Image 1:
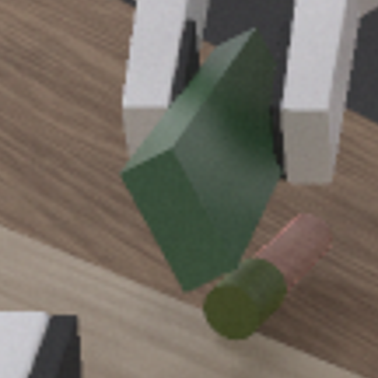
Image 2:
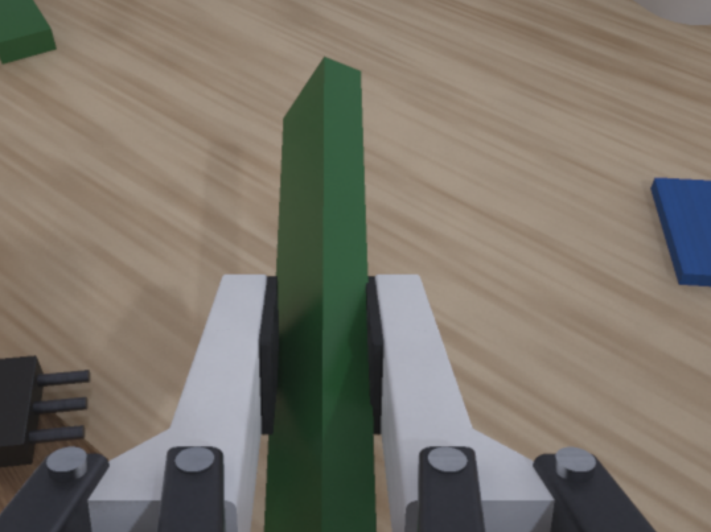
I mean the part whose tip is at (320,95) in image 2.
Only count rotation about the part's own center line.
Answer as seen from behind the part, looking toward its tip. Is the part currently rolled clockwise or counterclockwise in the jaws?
Clockwise
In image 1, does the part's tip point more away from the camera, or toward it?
Toward
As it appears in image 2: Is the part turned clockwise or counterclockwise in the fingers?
Clockwise
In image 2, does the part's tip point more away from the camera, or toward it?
Away
